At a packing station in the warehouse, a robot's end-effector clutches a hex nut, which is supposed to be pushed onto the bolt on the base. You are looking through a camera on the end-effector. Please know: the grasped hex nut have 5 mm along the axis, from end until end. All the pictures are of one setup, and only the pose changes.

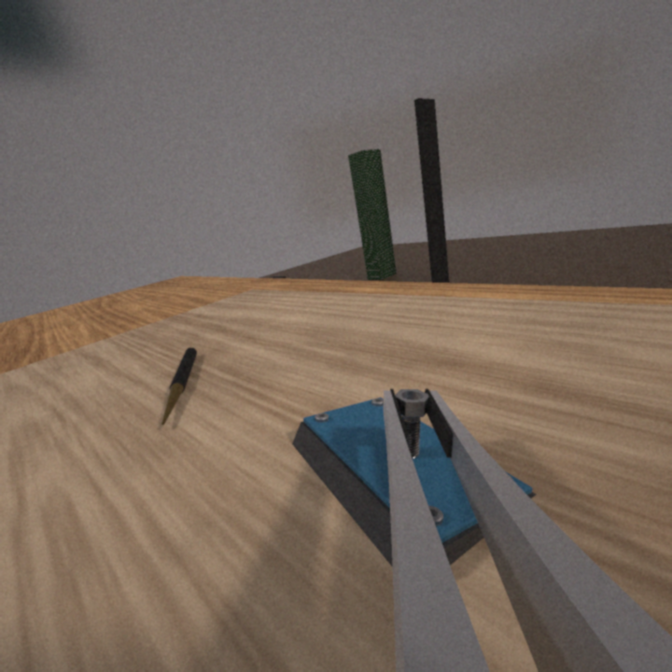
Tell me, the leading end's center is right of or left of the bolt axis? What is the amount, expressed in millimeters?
0.0 mm
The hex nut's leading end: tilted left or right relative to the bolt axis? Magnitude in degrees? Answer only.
0 deg
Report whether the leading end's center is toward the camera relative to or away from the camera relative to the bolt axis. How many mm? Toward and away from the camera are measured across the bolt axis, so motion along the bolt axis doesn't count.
0.0 mm
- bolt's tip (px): [411, 416]
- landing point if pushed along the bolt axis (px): [411, 416]
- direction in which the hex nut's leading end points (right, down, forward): [0.02, 0.97, 0.25]

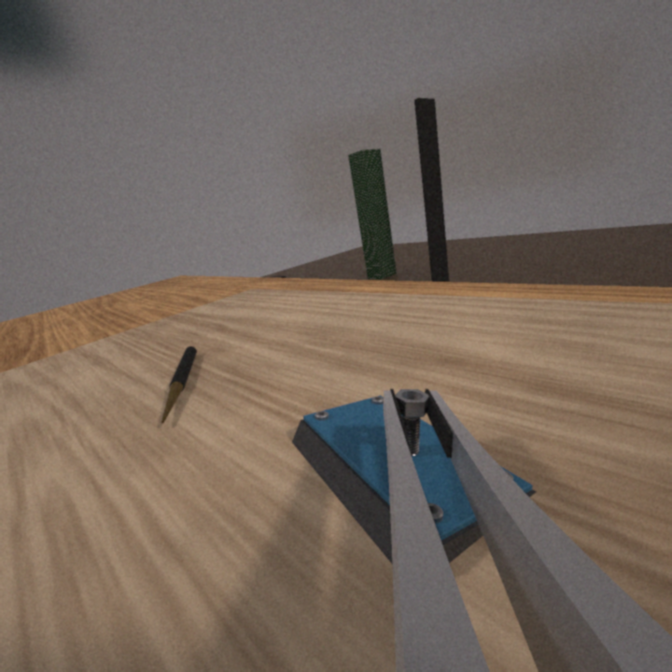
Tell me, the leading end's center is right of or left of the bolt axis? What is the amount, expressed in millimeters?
0.0 mm
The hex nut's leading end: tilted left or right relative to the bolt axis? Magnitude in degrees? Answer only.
0 deg
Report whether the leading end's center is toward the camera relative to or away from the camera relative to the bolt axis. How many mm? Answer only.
0.0 mm
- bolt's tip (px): [411, 414]
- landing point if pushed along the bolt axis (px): [411, 414]
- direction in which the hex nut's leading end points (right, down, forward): [0.02, 0.97, 0.25]

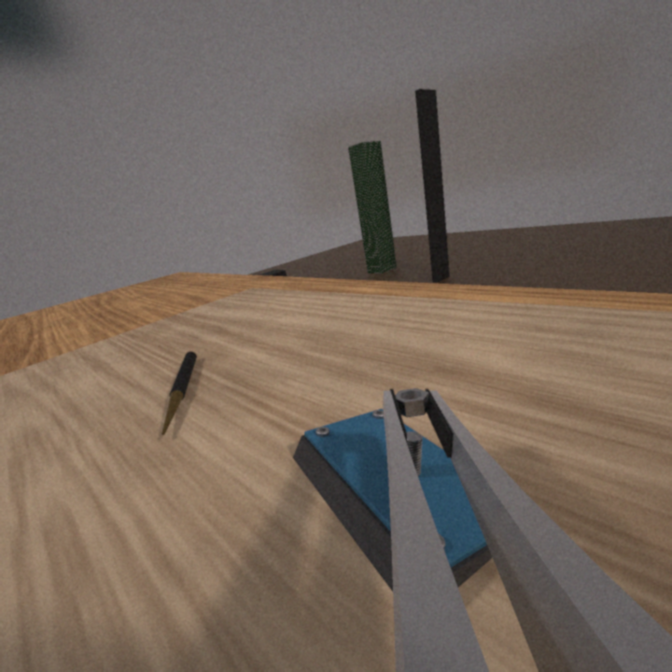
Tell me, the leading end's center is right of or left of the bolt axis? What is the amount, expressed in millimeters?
left, 0.4 mm
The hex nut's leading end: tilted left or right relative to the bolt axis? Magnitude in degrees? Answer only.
right, 9 deg
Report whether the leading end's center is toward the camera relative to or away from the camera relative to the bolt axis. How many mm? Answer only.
away, 2.4 mm
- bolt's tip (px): [412, 436]
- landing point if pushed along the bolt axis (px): [411, 432]
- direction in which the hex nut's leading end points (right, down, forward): [0.16, 0.96, 0.21]

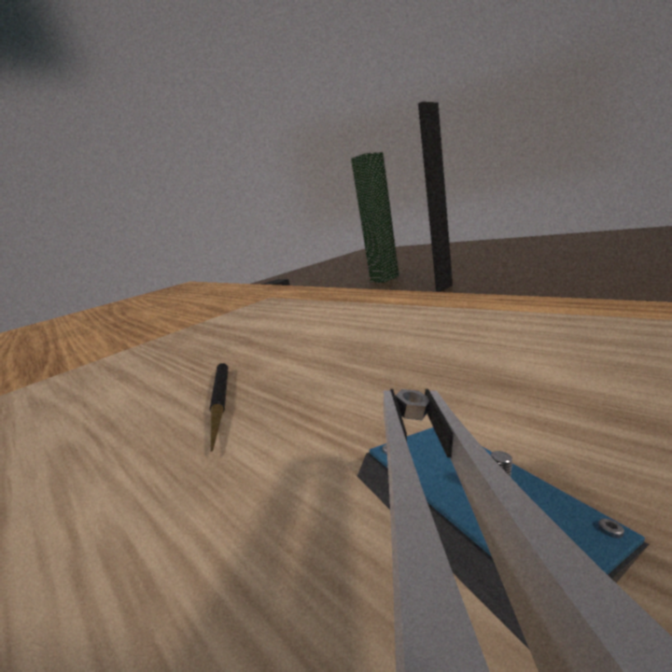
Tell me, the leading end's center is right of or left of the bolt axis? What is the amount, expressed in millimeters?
left, 27.2 mm
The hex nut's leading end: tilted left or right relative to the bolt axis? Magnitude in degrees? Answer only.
left, 9 deg
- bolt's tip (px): [501, 455]
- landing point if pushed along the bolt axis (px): [409, 441]
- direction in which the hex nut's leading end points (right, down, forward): [-0.11, 0.94, 0.33]

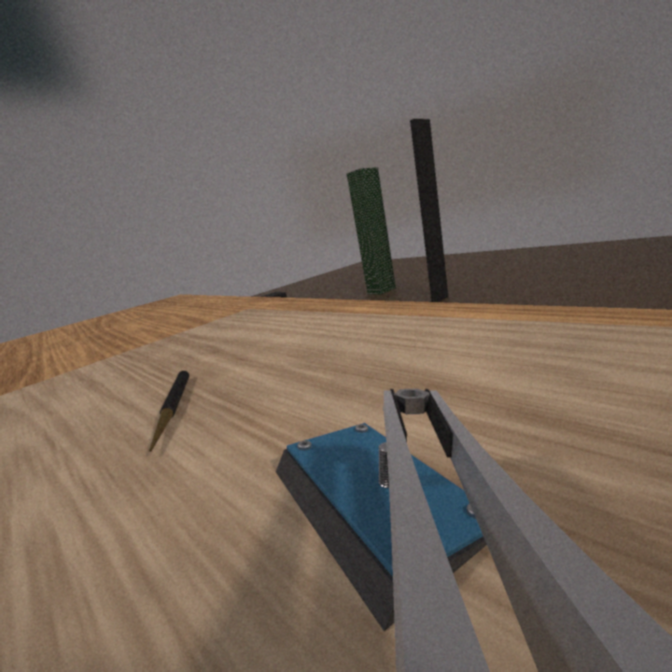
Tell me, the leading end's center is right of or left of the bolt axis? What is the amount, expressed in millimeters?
right, 7.3 mm
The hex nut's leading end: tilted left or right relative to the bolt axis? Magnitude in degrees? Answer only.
right, 2 deg
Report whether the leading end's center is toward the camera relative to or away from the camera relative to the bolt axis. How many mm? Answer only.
away, 1.5 mm
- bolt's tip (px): [387, 446]
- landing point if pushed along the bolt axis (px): [411, 445]
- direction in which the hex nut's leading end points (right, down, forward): [0.04, 0.99, 0.15]

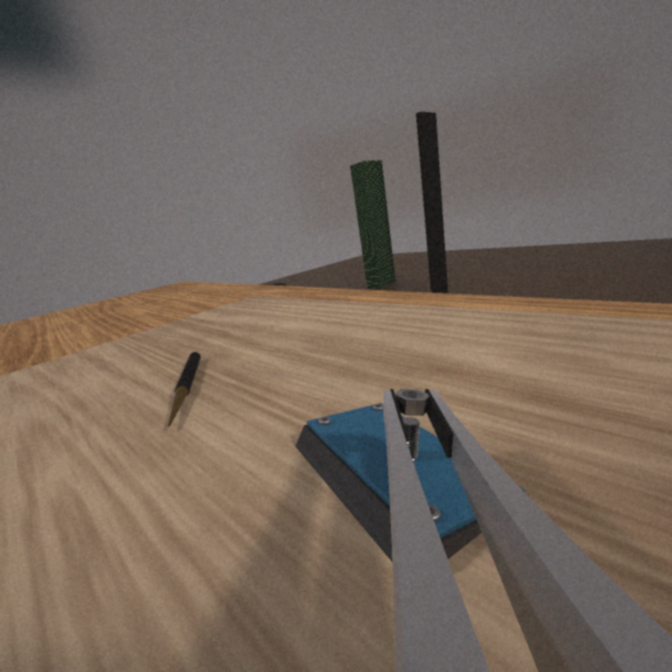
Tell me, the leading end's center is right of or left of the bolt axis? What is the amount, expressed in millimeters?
left, 0.1 mm
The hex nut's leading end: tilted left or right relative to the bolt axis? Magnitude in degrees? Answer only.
left, 1 deg
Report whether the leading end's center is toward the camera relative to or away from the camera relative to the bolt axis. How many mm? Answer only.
toward, 5.3 mm
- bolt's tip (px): [410, 420]
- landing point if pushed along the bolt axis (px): [410, 428]
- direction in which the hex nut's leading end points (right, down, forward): [-0.03, 0.98, 0.20]

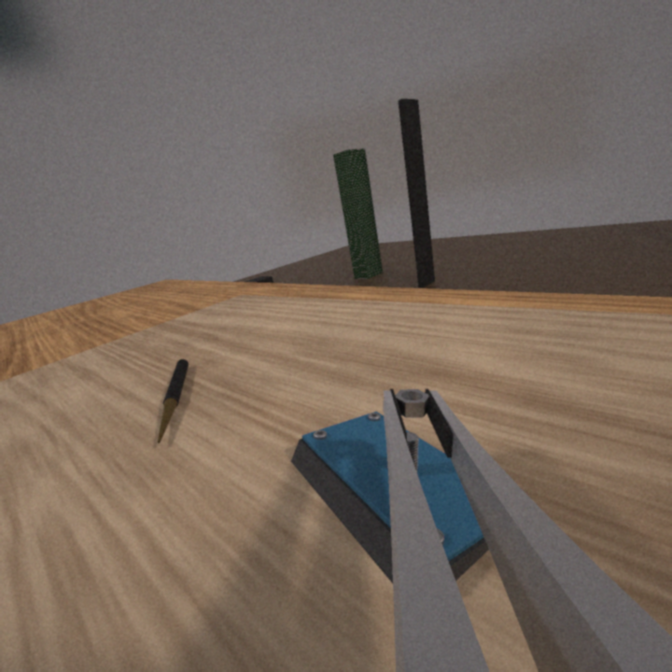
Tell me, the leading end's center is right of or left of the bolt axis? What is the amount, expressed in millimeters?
right, 0.4 mm
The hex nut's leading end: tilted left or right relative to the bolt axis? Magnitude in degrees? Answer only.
right, 1 deg
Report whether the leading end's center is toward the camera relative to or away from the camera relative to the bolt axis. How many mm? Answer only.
toward, 1.1 mm
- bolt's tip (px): [409, 436]
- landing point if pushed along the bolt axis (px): [410, 438]
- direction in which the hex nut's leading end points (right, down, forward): [0.04, 0.96, 0.26]

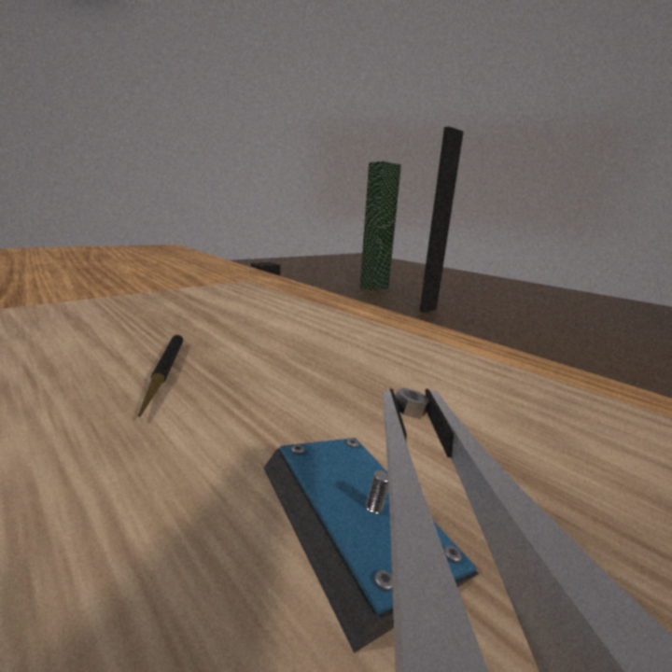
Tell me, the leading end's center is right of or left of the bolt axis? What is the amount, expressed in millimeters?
right, 2.0 mm
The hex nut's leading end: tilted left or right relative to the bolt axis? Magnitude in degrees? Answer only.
left, 1 deg
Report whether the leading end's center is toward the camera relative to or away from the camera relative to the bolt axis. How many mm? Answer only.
toward, 1.3 mm
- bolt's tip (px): [383, 475]
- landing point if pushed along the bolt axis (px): [388, 479]
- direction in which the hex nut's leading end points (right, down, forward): [-0.24, 0.94, 0.25]
